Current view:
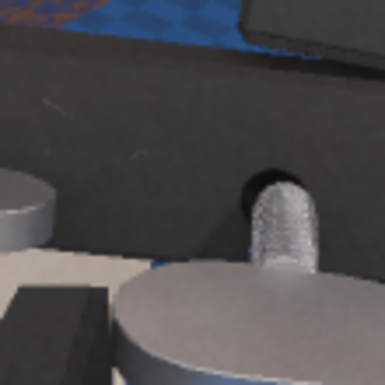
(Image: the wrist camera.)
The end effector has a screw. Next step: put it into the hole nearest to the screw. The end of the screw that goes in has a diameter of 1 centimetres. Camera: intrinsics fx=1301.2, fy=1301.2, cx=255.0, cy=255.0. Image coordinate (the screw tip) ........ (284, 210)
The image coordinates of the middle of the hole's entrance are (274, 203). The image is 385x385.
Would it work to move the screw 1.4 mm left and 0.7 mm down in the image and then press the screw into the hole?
No. Swing the screw's rear end 9 degrees up in the image, pivoting on its tip. Then make that move, and push it straight in.
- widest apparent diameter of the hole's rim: 66 px
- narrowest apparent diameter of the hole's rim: 63 px
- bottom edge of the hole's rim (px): (274, 235)
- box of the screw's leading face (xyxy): [253, 182, 314, 238]
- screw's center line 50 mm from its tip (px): (284, 365)
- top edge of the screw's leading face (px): (284, 182)
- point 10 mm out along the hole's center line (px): (275, 218)
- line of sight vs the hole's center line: 14 degrees
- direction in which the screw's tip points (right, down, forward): [0.02, -0.41, 0.91]
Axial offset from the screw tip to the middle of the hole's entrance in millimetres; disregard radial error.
Unclear when looking along the axis: probably 0 to 19 mm. A look from the side would settle it.
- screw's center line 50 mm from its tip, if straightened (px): (298, 309)
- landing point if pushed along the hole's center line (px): (282, 199)
